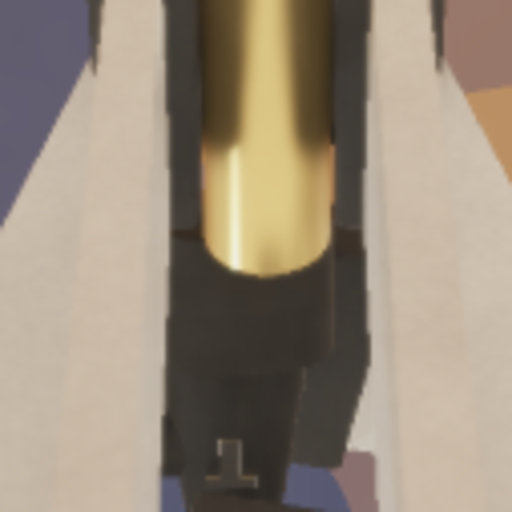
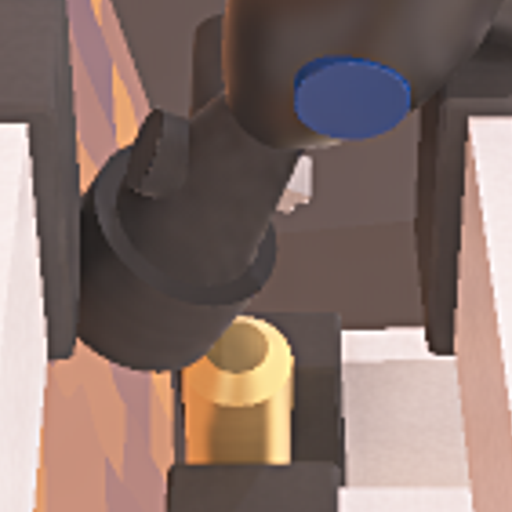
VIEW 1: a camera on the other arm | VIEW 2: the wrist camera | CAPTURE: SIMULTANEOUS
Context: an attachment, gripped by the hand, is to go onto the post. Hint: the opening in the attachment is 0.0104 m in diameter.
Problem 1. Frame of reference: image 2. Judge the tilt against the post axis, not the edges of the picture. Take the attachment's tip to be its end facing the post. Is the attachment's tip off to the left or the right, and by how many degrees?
The left, 26.4°
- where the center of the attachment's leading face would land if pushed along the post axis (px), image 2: (135, 316)
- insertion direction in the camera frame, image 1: [-0.01, -0.82, -0.57]
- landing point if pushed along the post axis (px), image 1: (230, 176)
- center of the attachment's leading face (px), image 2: (133, 291)
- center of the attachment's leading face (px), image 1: (230, 211)
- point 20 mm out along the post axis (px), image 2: (233, 199)
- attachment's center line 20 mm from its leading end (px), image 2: (233, 159)
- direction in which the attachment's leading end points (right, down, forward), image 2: [-0.43, 0.58, 0.69]

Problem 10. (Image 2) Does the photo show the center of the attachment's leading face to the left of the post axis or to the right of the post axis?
left

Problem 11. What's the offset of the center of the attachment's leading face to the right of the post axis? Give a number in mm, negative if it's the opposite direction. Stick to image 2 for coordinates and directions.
-9

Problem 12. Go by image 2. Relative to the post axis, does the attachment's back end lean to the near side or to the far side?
near side

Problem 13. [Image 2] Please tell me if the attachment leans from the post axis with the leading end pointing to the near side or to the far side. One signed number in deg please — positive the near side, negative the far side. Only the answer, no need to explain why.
-3.1
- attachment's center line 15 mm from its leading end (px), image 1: (232, 391)

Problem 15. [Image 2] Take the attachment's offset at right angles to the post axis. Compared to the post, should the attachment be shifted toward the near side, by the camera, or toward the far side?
Toward the near side, 4 mm.

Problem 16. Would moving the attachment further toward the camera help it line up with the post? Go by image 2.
Yes
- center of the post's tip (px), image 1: (267, 251)
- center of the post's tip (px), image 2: (236, 347)
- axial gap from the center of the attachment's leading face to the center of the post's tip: 4 mm
